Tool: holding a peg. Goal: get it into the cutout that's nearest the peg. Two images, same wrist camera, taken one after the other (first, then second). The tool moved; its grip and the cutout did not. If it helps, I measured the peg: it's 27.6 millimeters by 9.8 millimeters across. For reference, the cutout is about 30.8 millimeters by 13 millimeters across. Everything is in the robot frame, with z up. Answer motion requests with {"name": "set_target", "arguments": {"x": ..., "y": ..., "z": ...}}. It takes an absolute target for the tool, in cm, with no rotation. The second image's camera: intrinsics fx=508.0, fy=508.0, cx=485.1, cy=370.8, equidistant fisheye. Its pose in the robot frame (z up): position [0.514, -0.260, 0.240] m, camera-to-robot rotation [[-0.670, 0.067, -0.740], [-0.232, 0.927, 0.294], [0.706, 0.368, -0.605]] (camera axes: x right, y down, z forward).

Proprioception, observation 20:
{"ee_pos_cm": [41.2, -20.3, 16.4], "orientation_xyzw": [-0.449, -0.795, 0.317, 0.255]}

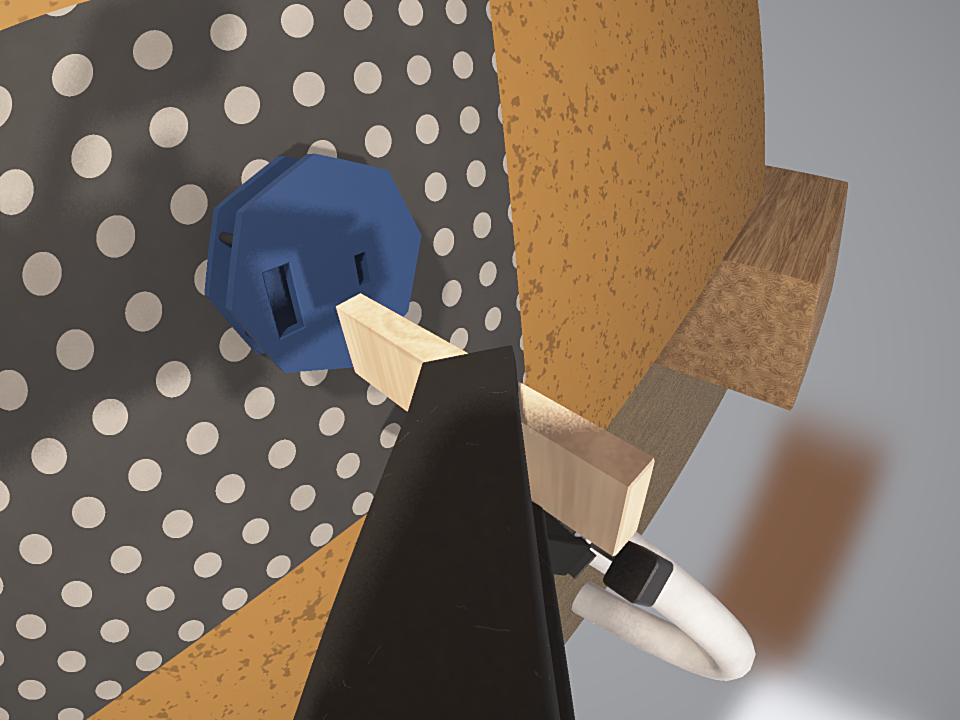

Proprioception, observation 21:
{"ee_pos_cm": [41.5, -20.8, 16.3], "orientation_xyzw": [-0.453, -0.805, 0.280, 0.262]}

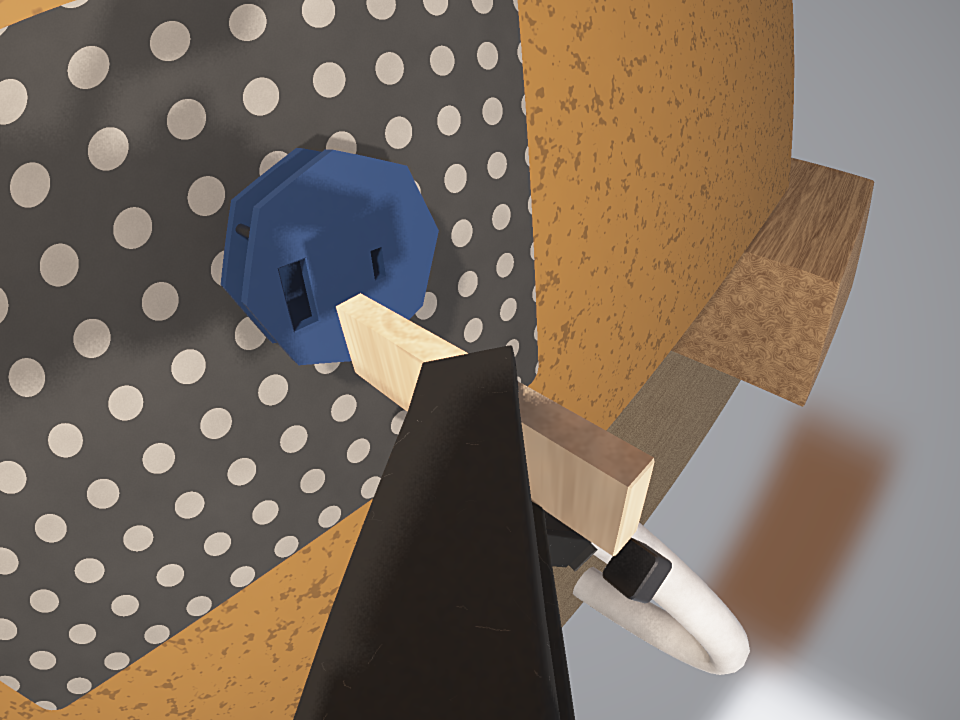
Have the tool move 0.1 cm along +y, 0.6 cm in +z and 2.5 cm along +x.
{"name": "set_target", "arguments": {"x": 44.0, "y": -20.7, "z": 16.9}}

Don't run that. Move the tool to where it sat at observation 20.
{"name": "set_target", "arguments": {"x": 41.2, "y": -20.3, "z": 16.4}}

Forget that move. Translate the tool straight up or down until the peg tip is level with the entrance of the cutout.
{"name": "set_target", "arguments": {"x": 41.5, "y": -20.8, "z": 10.4}}
